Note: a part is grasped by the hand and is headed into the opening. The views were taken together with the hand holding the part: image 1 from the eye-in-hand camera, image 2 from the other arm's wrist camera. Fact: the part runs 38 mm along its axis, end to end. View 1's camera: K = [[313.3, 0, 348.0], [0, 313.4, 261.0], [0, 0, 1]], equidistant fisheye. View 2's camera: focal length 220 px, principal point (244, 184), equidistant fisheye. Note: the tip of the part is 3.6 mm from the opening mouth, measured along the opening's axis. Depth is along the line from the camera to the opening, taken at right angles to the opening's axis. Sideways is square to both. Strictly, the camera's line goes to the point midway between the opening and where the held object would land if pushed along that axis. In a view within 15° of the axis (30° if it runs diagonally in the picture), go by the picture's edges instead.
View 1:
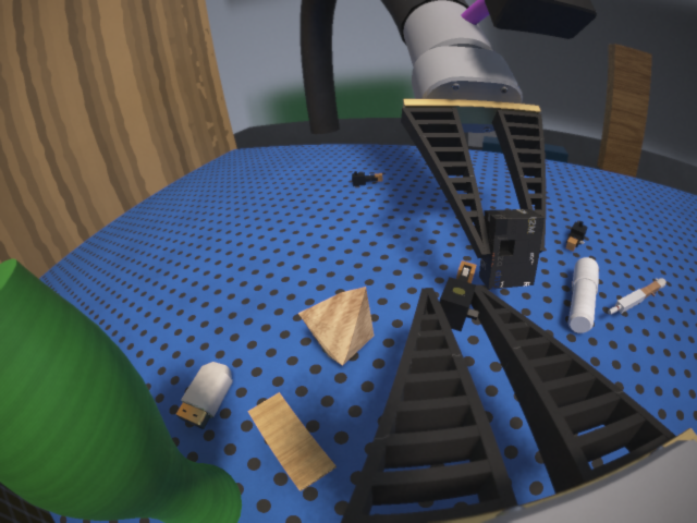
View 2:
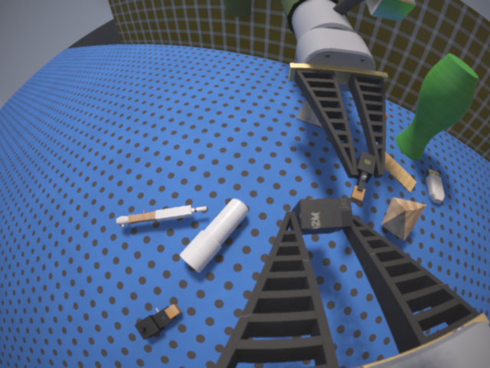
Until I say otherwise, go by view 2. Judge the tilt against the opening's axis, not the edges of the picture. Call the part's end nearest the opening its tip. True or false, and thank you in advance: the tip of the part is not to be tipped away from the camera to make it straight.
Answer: False
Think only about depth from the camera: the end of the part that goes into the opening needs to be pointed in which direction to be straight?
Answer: Away from the camera
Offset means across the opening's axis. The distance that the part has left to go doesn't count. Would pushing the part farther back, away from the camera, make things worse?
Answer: Yes
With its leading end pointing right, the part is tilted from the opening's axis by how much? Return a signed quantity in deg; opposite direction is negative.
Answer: -23
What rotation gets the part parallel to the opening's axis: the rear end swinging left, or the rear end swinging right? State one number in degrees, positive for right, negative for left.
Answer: -23
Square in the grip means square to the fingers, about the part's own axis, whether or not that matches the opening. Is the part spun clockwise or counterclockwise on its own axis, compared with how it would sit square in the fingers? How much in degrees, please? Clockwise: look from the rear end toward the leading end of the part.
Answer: 5° clockwise
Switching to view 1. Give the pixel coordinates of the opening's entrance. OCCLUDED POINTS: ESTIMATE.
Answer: (507, 248)
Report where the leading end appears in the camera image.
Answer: (467, 268)
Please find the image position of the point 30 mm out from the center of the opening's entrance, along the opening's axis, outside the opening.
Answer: (534, 273)
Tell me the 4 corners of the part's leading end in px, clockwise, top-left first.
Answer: (461, 260), (476, 264), (473, 277), (458, 272)
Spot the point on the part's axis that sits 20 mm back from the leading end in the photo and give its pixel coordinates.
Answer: (459, 291)
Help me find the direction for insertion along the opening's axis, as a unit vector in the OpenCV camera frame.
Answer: [0.03, -0.41, 0.91]
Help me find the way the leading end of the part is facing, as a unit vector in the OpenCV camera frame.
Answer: [0.48, -0.49, 0.73]
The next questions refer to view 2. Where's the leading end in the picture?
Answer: (355, 201)
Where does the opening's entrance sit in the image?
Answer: (328, 204)
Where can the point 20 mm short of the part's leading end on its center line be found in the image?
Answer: (362, 177)
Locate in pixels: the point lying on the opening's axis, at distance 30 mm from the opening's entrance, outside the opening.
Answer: (323, 160)
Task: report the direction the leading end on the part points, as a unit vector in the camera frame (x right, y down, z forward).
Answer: [-0.47, 0.81, -0.35]
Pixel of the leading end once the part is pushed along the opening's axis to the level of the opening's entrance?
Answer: (356, 206)
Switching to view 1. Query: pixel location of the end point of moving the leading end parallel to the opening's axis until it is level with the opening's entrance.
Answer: (465, 265)
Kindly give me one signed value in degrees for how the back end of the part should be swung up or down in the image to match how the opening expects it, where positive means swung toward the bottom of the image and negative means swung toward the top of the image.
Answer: -24°
